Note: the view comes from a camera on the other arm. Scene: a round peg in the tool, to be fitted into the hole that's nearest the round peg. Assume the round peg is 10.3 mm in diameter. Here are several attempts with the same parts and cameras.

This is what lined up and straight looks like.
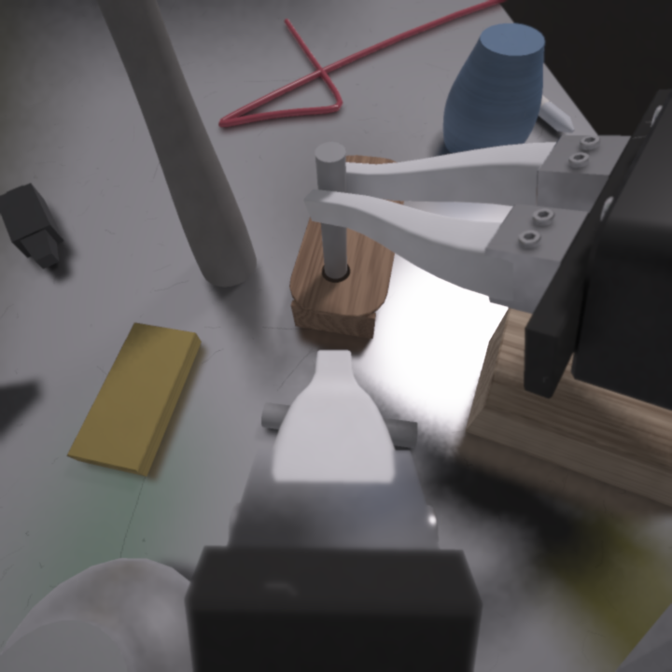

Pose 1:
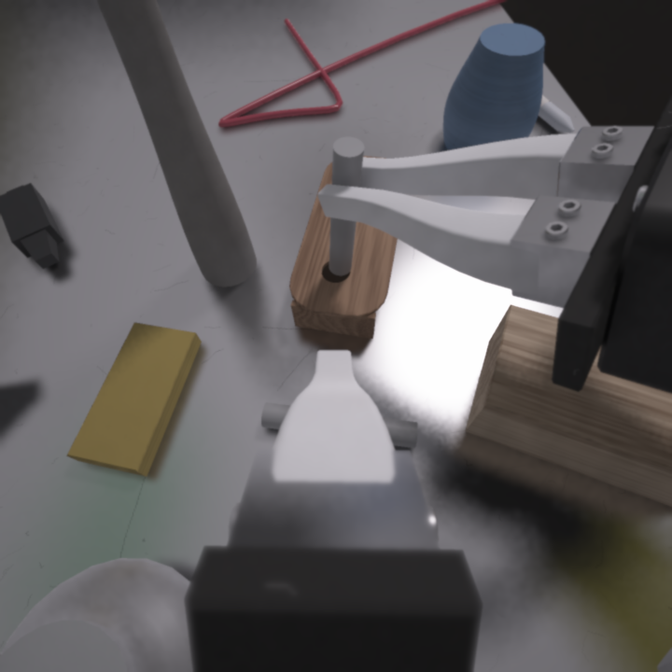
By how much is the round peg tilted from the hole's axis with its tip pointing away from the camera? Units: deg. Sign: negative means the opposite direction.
0
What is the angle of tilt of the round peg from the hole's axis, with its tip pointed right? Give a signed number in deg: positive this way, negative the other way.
-4

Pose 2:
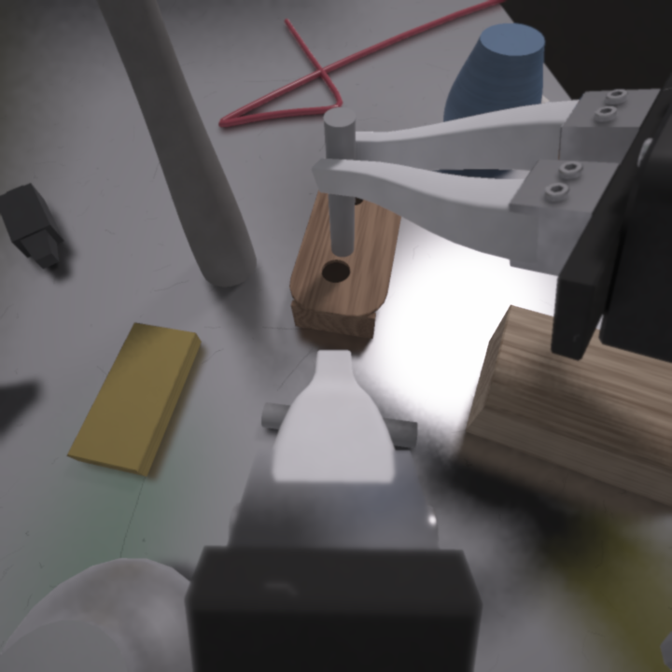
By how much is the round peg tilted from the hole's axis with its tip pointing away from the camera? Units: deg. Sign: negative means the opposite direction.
0
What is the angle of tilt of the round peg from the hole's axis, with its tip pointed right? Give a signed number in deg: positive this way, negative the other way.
0

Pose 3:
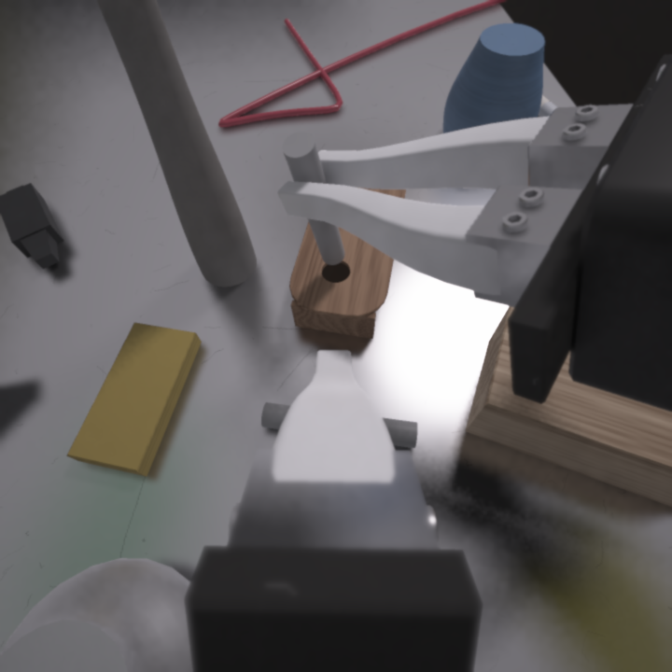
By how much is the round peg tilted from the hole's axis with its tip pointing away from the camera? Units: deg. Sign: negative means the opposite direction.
7
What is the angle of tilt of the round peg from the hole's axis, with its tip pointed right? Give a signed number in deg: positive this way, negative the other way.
8

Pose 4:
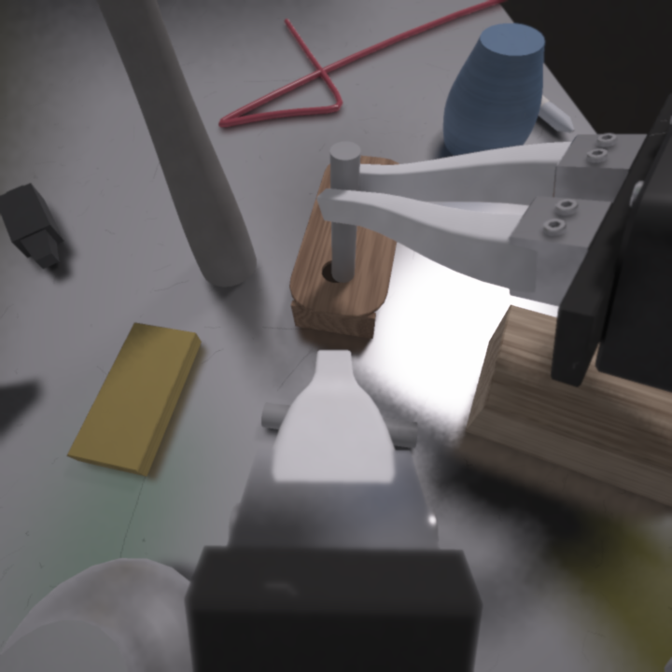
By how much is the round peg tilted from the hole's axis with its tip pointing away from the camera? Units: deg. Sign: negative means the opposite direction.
-3
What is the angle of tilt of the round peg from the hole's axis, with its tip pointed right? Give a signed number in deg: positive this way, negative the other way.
-2

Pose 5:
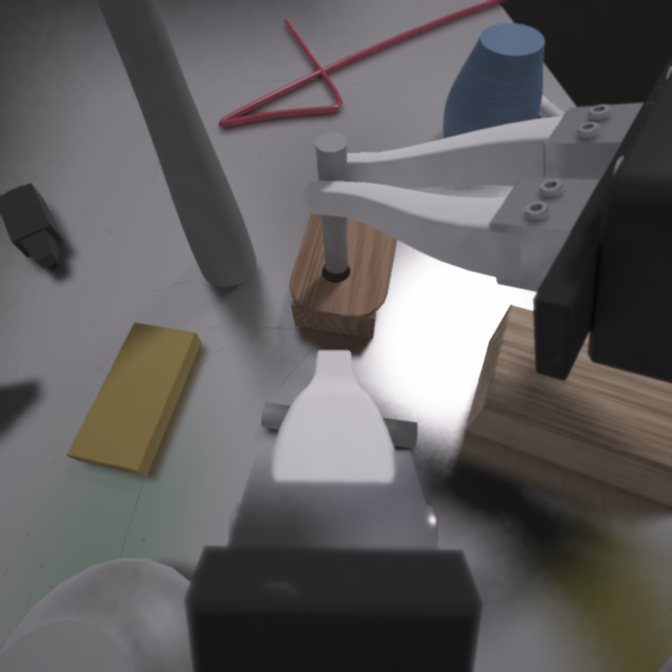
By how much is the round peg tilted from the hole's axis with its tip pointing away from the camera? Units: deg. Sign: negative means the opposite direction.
0
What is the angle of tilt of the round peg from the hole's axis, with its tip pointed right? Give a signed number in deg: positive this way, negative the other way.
0
